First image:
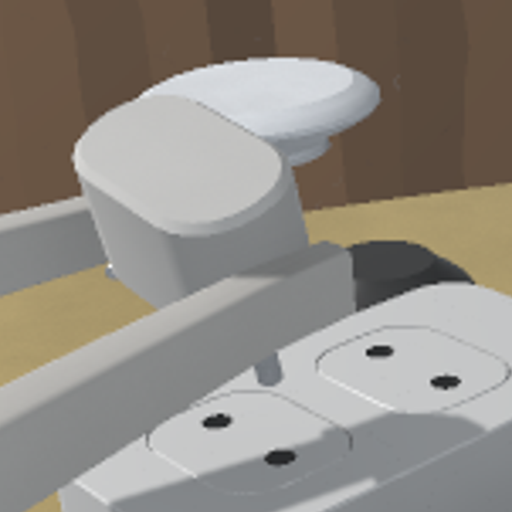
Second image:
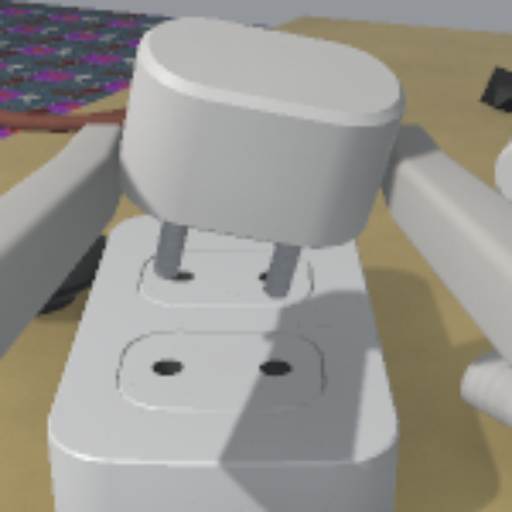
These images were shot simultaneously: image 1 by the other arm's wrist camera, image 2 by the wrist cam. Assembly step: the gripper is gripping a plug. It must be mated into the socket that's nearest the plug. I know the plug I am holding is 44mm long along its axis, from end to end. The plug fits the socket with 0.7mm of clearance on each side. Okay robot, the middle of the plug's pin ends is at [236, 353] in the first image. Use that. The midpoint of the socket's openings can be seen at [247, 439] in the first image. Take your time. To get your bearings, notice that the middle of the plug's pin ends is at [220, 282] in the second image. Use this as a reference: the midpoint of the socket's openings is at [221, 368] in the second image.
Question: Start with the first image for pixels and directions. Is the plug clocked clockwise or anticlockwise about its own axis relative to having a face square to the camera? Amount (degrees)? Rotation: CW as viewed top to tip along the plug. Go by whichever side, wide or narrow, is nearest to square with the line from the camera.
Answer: 27 degrees anticlockwise

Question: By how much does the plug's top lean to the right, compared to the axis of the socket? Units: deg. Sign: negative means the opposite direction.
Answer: -7

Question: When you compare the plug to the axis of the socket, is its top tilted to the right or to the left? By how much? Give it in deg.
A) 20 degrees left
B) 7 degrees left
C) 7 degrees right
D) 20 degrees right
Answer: B

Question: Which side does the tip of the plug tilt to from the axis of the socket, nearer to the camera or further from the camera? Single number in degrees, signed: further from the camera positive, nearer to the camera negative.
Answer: 19
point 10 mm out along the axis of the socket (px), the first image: [242, 389]
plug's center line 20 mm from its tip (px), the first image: [211, 269]
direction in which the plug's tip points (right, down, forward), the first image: [0.17, 0.57, 0.80]
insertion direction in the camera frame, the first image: [0.08, 0.82, 0.57]
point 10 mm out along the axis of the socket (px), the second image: [220, 318]
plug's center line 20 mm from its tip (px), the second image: [243, 191]
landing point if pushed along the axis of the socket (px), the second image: [221, 369]
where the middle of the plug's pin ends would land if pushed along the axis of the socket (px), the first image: [246, 439]
